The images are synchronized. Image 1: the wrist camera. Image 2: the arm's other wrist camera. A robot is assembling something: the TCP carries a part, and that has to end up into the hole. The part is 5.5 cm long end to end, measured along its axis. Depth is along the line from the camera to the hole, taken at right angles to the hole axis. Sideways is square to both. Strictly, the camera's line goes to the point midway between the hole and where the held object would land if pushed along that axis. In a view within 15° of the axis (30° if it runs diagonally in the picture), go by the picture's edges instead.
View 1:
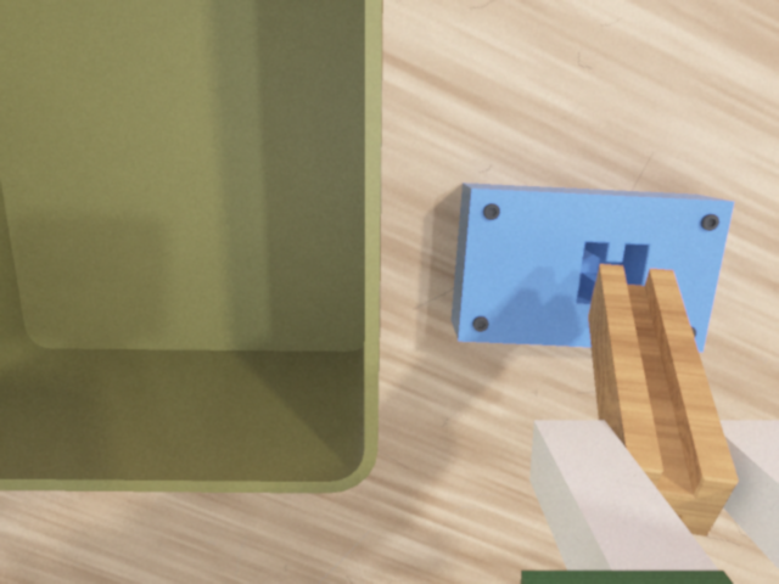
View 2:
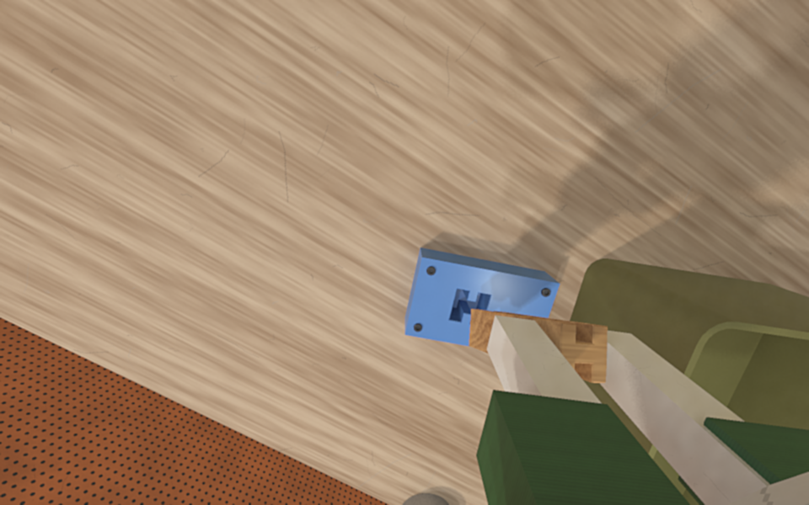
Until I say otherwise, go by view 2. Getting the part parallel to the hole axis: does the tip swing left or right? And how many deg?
right, 22 degrees
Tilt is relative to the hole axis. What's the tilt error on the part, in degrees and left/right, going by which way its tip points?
22° left
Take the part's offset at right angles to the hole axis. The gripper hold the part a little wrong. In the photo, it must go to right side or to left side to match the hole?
Left side
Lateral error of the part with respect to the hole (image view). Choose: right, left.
Right
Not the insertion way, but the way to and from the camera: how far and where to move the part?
2.2 mm closer to the camera
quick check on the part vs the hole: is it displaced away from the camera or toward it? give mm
away from the camera, 2.2 mm
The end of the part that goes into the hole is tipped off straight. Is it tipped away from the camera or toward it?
away
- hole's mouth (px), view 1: (612, 274)
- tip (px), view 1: (628, 293)
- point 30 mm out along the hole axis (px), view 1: (665, 307)
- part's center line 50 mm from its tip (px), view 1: (664, 476)
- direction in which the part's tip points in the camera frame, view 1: [0.20, -0.61, 0.76]
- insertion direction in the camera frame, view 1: [0.00, -0.27, 0.96]
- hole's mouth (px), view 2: (469, 307)
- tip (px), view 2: (486, 328)
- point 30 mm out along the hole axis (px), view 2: (483, 339)
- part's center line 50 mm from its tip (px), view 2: (570, 349)
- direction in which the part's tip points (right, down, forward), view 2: [-0.25, 0.09, 0.96]
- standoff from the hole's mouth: 19.2 mm
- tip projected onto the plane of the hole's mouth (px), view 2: (476, 309)
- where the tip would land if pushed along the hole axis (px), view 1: (599, 273)
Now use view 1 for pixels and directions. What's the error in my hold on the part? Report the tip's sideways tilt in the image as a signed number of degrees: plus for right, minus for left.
12°
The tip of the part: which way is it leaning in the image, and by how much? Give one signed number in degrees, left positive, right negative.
-12°
